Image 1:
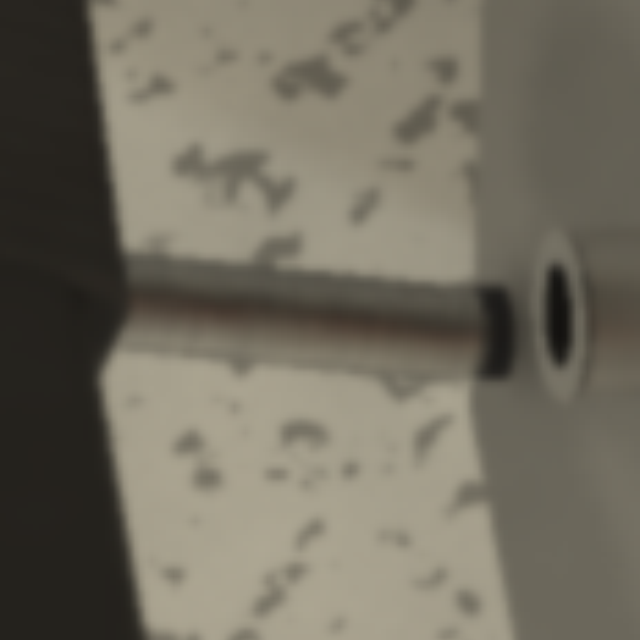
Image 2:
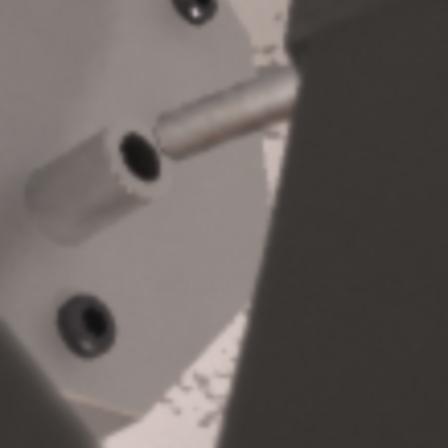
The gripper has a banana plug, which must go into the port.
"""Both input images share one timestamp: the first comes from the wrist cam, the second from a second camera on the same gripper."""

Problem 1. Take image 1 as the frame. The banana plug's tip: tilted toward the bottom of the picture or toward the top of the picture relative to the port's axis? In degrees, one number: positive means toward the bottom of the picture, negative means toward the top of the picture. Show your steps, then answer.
Tip at (477, 336)
10 mm back along its center line: (240, 312)
If it were straight, that would be at (232, 346)
The difference has a component of 33.8 px toward the top of the picture
At about 25.04 px/mm, that's 33.8 / 25.04 = 1.3 mm
Its rear end leans asin(1.3 / 10) = 7° that way, so its tip points toward the bottom of the picture
=> 7
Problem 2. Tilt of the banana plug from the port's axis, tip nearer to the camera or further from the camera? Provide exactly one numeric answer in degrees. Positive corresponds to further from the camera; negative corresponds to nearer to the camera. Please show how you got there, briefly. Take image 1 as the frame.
If it were straight, the banana plug would be seen about 75° from end-on
It's seen about 69° from end-on
Its rear end leans 75 - 69 = 6° nearer to the camera, so its tip points further from the camera
=> 6
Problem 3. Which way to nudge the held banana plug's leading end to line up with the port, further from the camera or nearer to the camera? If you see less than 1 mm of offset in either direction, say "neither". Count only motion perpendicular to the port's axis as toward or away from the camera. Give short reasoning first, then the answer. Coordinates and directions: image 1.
Image 1: tip at (477, 336), port at (559, 315)
Image 2: tip at (165, 139), port at (140, 157)
Let g be the gap along the axis, d the offset away from image 1's camera, and s the offset downward in image 1
s ≈ 0.7 mm
In image 1 it looks 3.3 mm out along the axis: 0.96 g + 0.28 d = 3.3
In image 2 it looks -0.2 mm across the axis (down is positive): -0.91 d - 0.41 s = -0.2
Solving: g = 3.5 mm, d = -0.1 mm
=> neither
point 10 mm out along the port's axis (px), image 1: (315, 325)
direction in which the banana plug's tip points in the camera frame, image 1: [0.98, 0.10, 0.18]
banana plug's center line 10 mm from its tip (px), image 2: (273, 98)
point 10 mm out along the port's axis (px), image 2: (232, 102)
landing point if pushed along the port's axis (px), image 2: (134, 158)
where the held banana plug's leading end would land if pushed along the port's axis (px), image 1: (561, 333)
